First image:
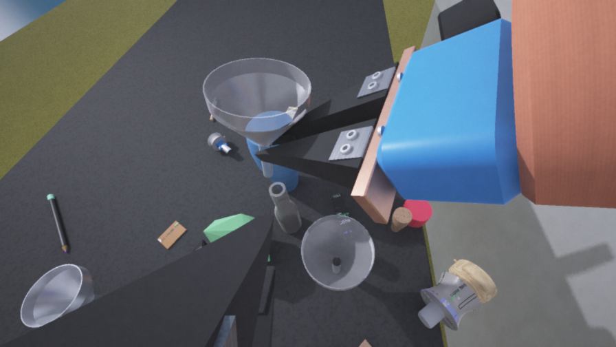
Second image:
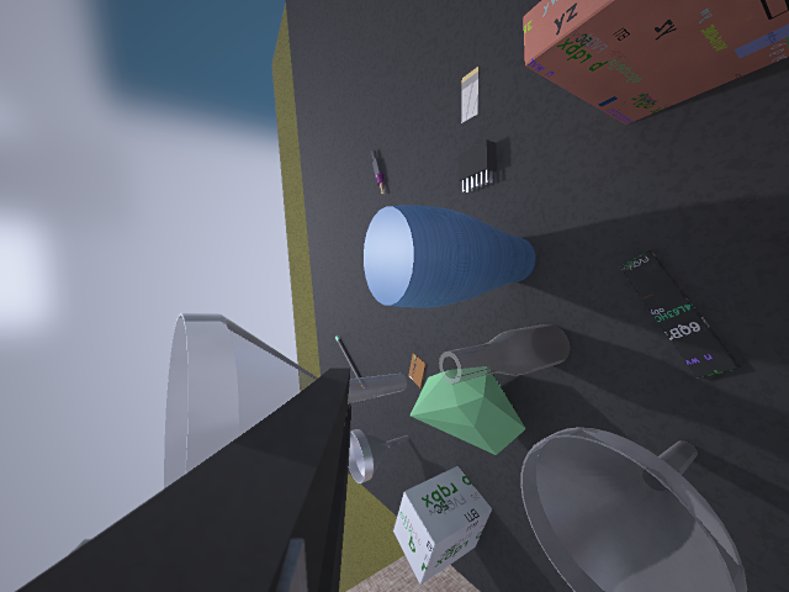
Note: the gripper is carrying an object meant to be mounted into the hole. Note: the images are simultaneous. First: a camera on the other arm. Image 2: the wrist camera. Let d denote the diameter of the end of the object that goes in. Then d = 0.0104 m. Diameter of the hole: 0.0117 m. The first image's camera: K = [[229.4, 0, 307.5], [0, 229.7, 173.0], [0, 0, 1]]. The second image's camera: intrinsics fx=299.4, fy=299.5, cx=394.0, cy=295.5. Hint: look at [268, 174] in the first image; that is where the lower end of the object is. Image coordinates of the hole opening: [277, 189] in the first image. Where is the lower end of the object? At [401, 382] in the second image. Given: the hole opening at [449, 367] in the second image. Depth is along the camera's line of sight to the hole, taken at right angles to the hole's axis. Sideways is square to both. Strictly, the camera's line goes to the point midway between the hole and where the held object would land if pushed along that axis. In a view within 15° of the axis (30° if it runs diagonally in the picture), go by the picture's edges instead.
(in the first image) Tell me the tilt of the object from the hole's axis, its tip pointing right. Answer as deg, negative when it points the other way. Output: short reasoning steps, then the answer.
Tip at [268, 174]
50 mm back along its center line: [263, 132]
If it were straight, that would be at [252, 135]
The difference has a component of 12.2 px right
At about 1.39 px/mm, that's 12.2 / 1.39 = 8.8 mm
Its back end leans asin(8.8 / 50) = 10° that way, so its tip points left
=> -10
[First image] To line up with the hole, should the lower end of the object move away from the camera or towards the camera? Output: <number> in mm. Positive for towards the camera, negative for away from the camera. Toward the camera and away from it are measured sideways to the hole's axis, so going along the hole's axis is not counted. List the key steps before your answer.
The first image: tip at [268, 174], hole at [277, 189]
The second image: tip at [401, 382], hole at [449, 367]
Let g be the gap along the axis, d the offset away from the first image's camera, and s the offset to the right in the first image
s ≈ -2.1 mm
In the first image it looks 15.7 mm out along the axis: 0.54 g + 0.84 d + 0.01 s = 15.7
In the second image it looks 24.4 mm out along the axis: 0.76 g + 0.2 d - 0.61 s = 24.4
Solving: g = 30.7 mm, d = -1.0 mm
=> -1.0
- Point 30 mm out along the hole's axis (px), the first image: [270, 172]
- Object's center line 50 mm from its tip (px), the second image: [301, 399]
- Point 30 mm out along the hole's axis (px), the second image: [403, 378]
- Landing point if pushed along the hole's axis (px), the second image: [448, 370]
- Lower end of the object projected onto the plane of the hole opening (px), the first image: [275, 190]
